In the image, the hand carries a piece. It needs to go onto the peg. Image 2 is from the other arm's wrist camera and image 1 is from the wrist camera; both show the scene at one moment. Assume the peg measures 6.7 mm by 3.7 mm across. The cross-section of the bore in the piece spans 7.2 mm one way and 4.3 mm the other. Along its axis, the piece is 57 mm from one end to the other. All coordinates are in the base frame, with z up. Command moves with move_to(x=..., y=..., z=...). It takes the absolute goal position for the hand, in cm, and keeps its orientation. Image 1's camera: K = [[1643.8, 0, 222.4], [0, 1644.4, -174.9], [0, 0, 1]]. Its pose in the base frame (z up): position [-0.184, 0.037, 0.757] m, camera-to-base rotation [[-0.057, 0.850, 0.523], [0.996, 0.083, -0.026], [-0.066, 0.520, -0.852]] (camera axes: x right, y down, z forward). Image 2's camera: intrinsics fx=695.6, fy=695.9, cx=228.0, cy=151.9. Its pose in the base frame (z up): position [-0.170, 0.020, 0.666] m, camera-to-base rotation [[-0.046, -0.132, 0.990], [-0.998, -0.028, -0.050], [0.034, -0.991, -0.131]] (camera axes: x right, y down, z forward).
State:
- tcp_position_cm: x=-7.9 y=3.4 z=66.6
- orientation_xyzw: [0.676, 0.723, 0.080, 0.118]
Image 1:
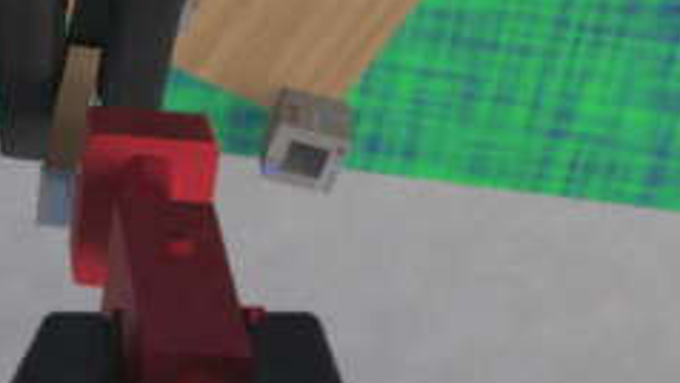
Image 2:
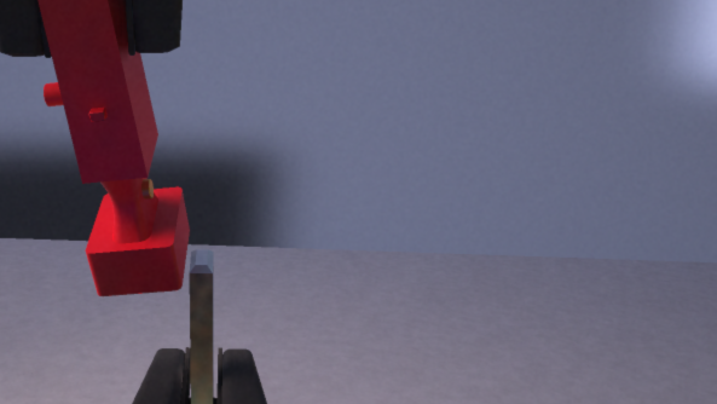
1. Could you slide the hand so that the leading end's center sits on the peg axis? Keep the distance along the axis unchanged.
move_to(x=-7.5, y=2.5, z=66.7)

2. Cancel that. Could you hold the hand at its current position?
move_to(x=-7.9, y=3.4, z=66.6)
